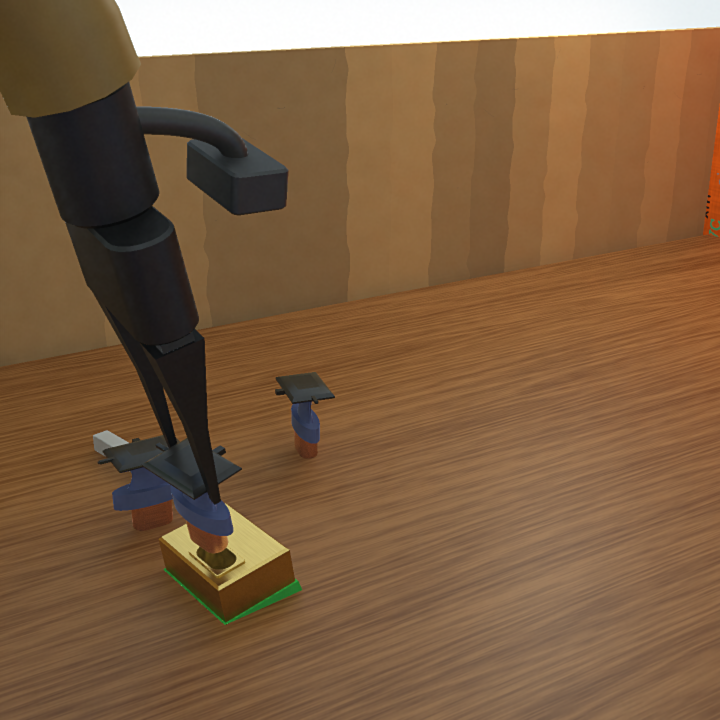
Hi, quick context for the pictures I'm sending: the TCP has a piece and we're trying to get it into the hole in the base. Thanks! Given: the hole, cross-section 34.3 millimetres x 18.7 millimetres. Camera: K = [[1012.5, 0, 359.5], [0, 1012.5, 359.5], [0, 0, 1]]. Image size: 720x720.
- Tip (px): (209, 540)

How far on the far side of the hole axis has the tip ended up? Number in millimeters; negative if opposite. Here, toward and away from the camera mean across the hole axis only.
-3.2
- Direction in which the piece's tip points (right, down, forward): [0.11, 0.85, 0.51]
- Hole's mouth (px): (216, 555)
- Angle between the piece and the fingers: 4 degrees

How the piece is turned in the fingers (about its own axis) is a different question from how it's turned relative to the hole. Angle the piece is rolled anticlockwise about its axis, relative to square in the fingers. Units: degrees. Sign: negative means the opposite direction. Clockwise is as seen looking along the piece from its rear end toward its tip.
13
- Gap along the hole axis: 15.1 mm
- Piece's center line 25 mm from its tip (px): (202, 511)

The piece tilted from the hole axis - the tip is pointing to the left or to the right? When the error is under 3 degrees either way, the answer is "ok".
ok
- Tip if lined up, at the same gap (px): (212, 537)

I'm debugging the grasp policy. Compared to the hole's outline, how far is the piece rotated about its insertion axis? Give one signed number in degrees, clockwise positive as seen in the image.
-5°
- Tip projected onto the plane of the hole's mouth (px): (213, 559)

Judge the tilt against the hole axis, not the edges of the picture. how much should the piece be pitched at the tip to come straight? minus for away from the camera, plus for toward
+4°
